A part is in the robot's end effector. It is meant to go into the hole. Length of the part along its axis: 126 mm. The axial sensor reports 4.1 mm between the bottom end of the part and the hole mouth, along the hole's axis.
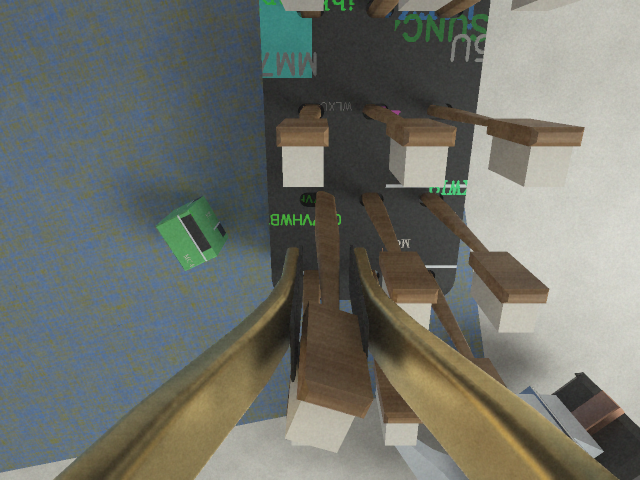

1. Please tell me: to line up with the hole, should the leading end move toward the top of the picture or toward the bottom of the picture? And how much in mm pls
Down, 3 mm

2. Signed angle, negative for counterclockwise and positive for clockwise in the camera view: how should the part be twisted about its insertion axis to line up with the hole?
-20°

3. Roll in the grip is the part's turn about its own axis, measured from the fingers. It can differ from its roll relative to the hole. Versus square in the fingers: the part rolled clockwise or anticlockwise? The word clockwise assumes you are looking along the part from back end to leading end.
Clockwise

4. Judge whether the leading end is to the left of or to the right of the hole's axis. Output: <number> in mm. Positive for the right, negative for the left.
6

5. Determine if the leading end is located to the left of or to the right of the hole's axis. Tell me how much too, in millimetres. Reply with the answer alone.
Right, 6 mm
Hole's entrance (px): (311,199)
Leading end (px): (325,194)
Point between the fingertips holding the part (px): (326,266)
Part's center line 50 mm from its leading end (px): (327,232)
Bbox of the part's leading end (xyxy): [319, 191, 330, 197]
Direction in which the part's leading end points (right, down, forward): [0.00, -0.35, 0.94]
